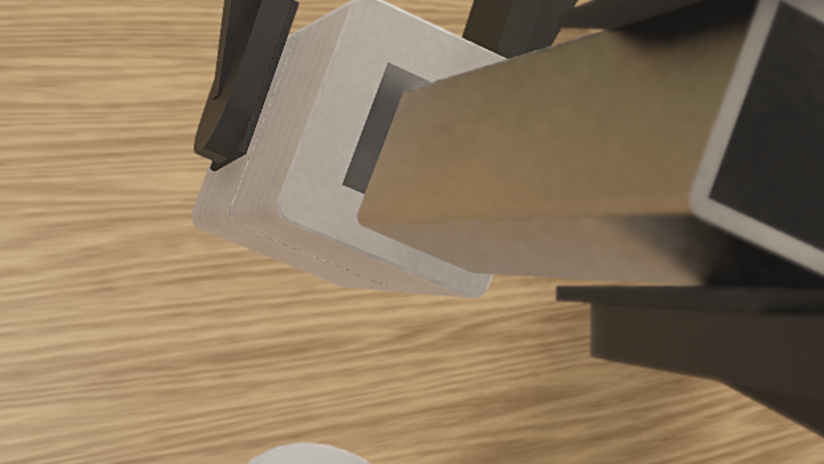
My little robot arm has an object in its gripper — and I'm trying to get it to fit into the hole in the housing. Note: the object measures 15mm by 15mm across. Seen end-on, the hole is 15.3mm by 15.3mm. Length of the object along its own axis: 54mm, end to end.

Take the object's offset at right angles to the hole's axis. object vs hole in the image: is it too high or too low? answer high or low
low
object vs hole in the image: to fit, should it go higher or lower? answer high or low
high
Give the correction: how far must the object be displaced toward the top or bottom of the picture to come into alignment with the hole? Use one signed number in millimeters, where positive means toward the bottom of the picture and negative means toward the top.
-4 mm
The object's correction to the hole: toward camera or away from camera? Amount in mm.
Away from camera, 6 mm.
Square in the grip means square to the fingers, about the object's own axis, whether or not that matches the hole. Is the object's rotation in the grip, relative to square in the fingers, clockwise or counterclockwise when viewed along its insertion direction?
Clockwise
